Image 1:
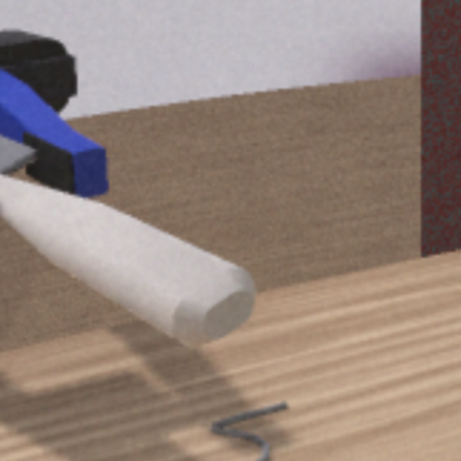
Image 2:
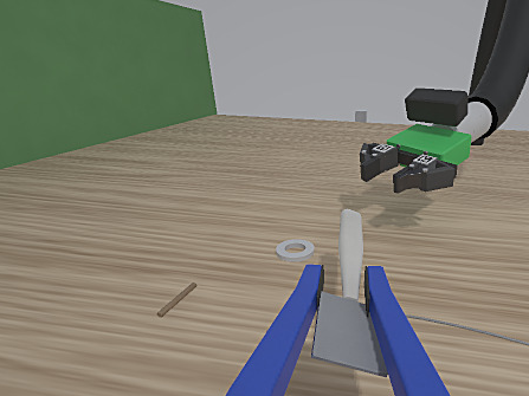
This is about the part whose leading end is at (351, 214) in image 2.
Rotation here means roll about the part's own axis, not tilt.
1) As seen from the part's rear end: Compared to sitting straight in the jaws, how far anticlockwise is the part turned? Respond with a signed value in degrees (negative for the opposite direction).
-18
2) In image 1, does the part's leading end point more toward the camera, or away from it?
Toward
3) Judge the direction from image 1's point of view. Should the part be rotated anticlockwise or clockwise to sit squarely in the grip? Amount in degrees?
18° clockwise
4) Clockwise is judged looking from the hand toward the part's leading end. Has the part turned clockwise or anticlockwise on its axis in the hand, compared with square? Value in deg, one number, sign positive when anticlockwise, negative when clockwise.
-18
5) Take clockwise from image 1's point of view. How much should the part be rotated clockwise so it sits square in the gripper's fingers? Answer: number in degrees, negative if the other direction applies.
18
